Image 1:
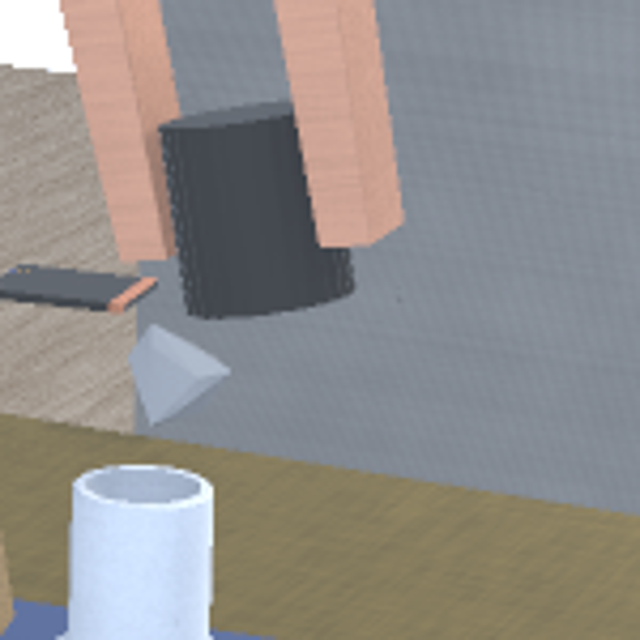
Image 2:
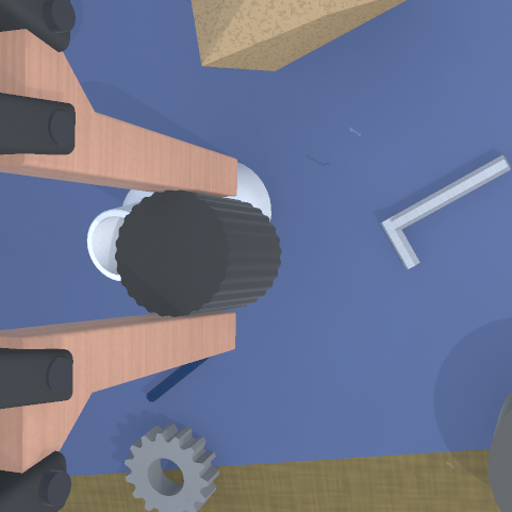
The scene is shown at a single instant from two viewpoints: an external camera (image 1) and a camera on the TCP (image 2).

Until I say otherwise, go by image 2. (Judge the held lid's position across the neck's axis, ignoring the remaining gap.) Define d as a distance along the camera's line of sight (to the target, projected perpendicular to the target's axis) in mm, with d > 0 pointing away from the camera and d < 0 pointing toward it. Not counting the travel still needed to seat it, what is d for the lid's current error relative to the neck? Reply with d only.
-34.9
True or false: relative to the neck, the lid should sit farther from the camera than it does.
True
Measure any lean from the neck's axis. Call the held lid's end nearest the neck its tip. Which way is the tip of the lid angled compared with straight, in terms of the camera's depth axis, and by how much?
Away from the camera, 5°
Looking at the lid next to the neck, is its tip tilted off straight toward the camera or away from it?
Its tip is tilted off away from the camera.
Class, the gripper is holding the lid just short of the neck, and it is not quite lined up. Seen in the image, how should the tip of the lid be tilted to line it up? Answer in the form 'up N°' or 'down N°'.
up 11°
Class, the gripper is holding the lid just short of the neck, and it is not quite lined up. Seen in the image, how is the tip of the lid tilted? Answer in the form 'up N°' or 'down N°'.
down 11°
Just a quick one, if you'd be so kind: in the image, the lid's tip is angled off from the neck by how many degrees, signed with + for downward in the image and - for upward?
+11°
